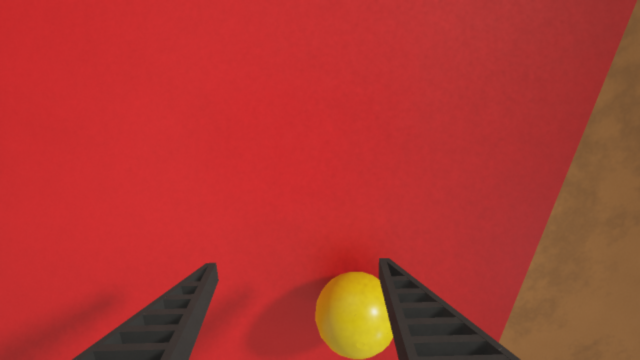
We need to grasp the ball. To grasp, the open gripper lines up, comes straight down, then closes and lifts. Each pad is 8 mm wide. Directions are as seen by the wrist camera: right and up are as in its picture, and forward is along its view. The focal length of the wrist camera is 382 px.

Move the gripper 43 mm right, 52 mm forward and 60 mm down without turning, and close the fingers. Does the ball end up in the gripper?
No

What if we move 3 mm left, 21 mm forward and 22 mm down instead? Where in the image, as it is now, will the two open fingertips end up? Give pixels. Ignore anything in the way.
(222, 308) and (363, 304)

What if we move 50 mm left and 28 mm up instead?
(90, 201) and (251, 196)

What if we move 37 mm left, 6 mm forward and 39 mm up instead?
(129, 171) and (284, 167)
